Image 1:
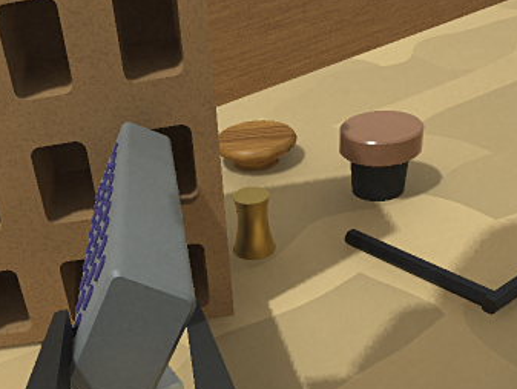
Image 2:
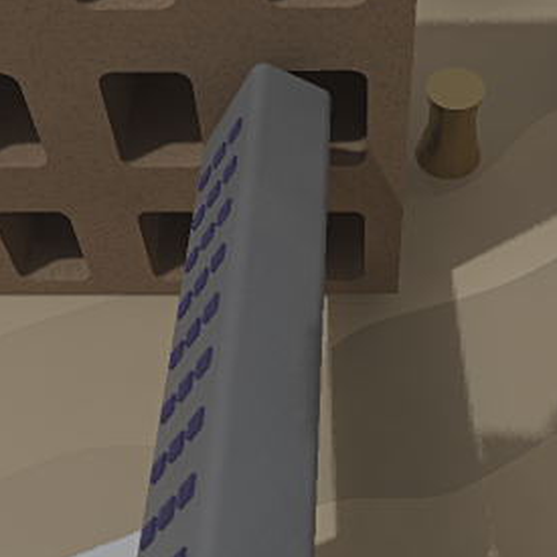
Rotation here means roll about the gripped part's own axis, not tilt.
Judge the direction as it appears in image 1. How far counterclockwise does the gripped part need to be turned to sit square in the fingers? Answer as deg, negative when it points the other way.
30

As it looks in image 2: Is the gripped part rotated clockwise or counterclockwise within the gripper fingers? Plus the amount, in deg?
30 deg clockwise

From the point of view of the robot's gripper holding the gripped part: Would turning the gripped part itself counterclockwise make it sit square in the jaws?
Yes

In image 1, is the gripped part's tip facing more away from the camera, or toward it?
Away
